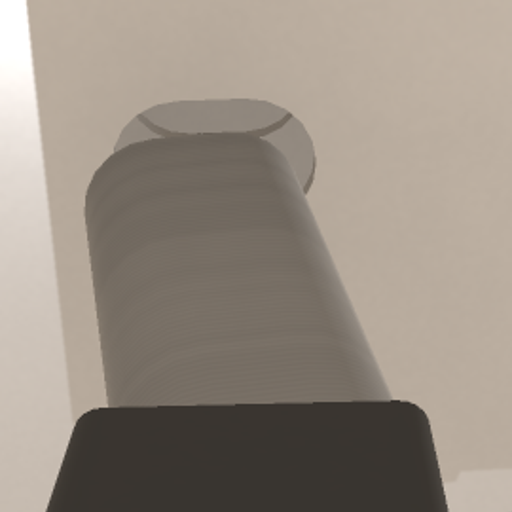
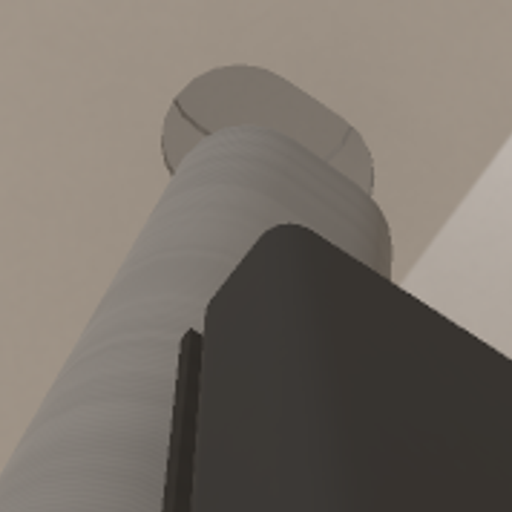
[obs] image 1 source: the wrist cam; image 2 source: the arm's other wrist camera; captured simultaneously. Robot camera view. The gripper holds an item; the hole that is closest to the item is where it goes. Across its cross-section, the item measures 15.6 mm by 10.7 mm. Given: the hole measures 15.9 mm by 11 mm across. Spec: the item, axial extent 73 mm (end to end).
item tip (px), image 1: (192, 203)
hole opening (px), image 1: (214, 165)
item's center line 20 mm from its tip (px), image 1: (230, 342)
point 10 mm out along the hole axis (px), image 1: (213, 222)
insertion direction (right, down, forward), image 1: [-0.04, -0.43, 0.90]
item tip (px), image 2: (280, 226)
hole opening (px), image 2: (268, 159)
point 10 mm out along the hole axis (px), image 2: (272, 206)
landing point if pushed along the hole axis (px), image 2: (275, 183)
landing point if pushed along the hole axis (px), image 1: (194, 152)

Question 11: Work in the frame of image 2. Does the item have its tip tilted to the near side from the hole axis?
no

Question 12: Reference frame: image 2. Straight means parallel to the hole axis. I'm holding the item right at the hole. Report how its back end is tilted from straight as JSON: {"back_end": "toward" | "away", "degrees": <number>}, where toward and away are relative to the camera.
{"back_end": "toward", "degrees": 5}

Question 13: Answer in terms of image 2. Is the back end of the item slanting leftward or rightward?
It slants leftward.

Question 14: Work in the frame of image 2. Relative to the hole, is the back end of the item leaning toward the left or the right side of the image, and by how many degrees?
Toward the left side, 6 degrees

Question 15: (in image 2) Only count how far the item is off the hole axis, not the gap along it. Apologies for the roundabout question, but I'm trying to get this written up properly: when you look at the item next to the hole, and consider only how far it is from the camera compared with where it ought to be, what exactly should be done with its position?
Move it closer to the camera

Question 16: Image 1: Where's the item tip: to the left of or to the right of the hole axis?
left
